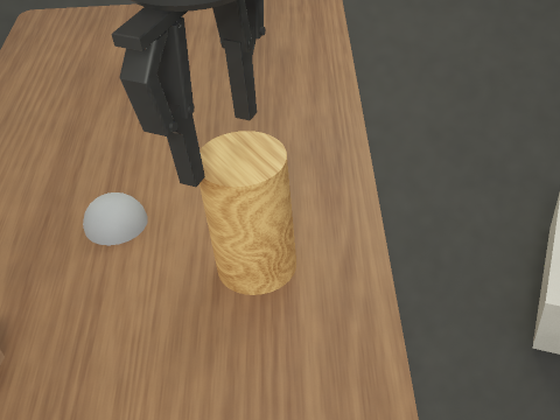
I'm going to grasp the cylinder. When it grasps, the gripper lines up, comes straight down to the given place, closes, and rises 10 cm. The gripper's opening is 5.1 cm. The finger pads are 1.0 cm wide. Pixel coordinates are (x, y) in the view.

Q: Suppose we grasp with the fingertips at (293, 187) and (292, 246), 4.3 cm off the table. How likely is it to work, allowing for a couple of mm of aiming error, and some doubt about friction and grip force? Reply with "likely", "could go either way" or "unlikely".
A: unlikely
